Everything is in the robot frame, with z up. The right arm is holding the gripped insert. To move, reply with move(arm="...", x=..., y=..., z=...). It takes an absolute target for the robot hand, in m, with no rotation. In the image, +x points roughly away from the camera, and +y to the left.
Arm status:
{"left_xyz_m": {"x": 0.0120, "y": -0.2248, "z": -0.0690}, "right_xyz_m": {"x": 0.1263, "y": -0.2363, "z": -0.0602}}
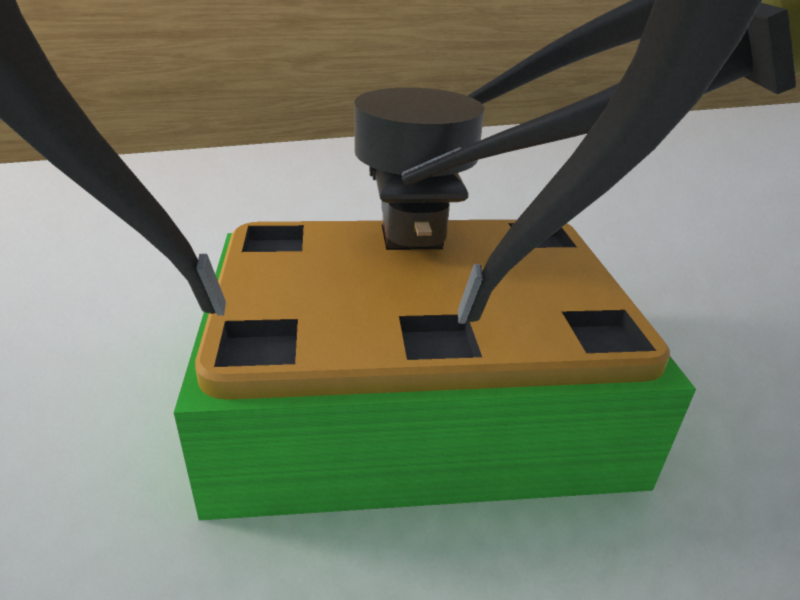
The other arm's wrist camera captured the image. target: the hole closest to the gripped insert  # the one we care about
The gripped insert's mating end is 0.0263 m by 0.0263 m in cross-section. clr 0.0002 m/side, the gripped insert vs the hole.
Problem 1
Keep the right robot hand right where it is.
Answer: move(arm="right", x=0.1263, y=-0.2363, z=-0.0602)
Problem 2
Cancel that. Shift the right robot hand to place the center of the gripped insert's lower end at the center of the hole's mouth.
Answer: move(arm="right", x=0.1263, y=-0.2361, z=-0.0604)
